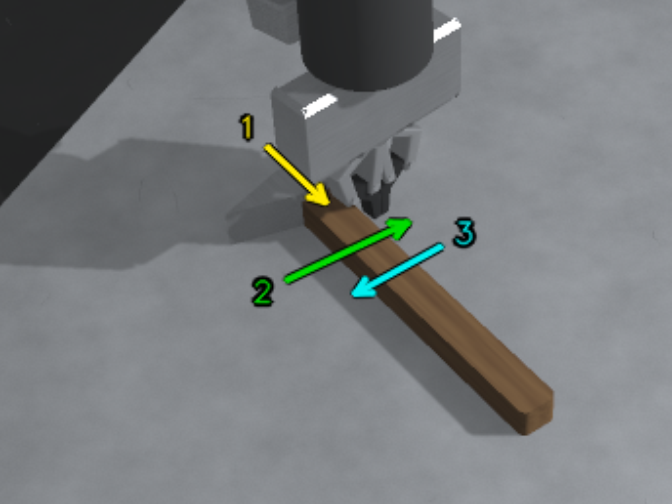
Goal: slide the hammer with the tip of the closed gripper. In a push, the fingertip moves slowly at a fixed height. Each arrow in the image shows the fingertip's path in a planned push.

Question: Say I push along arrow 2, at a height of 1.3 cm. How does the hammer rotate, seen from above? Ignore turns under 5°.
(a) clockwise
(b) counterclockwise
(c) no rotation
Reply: b
